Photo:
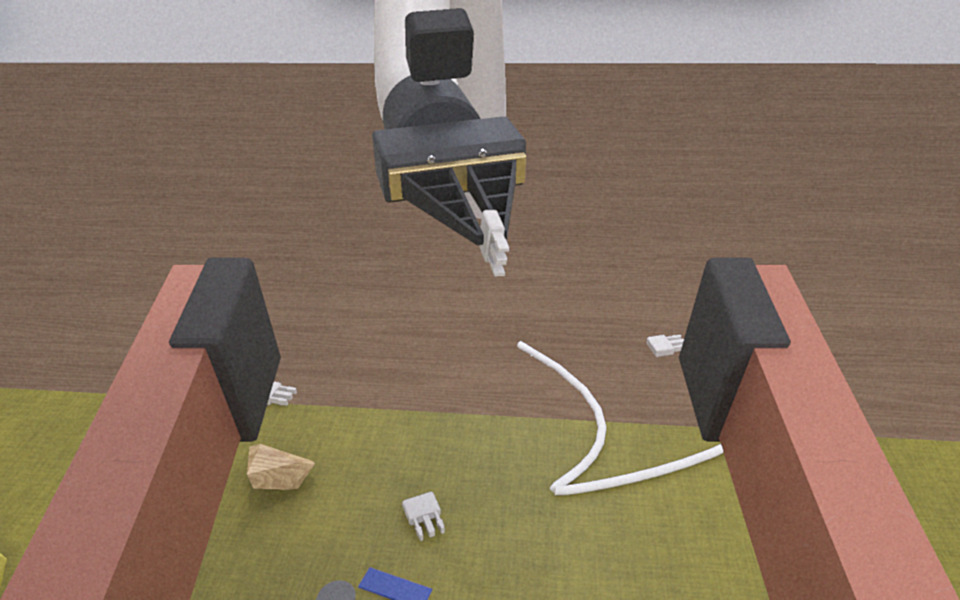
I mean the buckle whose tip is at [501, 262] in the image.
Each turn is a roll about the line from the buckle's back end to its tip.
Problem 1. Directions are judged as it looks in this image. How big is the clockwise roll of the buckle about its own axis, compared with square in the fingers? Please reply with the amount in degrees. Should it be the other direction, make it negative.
6
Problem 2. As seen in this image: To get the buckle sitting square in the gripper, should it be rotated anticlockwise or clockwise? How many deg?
anticlockwise, 6°
